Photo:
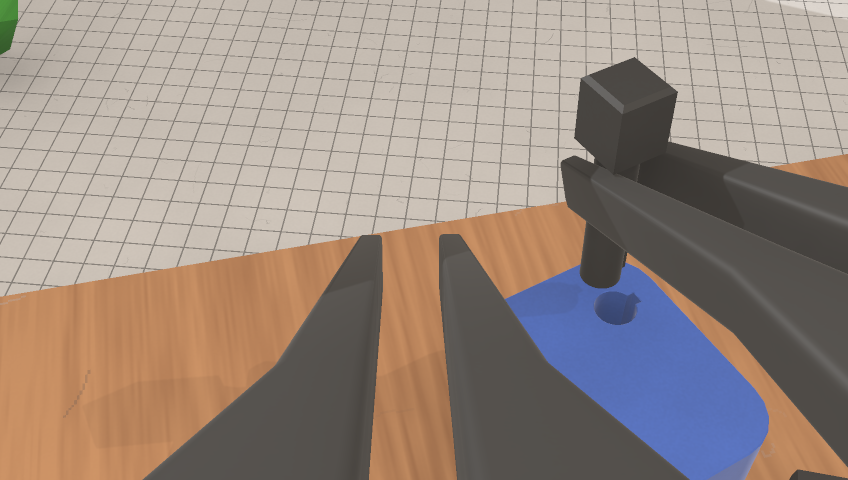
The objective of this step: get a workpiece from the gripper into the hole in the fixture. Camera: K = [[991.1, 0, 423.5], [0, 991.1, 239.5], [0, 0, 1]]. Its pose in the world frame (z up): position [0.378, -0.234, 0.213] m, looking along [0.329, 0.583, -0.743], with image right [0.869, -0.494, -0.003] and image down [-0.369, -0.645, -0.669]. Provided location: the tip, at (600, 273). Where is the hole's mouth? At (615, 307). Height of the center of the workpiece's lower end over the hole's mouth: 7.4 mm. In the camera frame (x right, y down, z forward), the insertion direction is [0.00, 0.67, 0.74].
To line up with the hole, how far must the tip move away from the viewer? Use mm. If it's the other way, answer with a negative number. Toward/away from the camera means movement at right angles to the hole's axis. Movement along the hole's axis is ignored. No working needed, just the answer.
-2.8

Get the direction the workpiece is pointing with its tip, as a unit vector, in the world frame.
[0.00, -0.04, -1.00]

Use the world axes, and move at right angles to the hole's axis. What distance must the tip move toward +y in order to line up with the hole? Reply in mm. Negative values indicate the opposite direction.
-5.5

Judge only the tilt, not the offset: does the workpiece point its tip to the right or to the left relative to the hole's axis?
Right

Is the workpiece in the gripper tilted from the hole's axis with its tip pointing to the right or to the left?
Right

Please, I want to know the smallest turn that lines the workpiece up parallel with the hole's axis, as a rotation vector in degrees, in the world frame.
[3, 0, 0]

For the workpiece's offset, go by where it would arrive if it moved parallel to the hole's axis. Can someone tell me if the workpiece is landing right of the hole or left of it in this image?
It's landing left of it.

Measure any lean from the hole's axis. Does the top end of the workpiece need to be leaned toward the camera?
Yes

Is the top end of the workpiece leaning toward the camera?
No

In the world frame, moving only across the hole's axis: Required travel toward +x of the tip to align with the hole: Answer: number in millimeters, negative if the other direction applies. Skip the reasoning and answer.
1.4

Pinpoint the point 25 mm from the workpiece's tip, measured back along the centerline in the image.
(612, 193)

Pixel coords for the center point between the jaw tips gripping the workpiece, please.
(595, 167)

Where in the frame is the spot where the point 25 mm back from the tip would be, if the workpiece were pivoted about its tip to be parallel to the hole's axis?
(615, 197)

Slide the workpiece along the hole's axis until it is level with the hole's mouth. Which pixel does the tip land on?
(596, 293)

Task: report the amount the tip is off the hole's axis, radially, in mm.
5.7
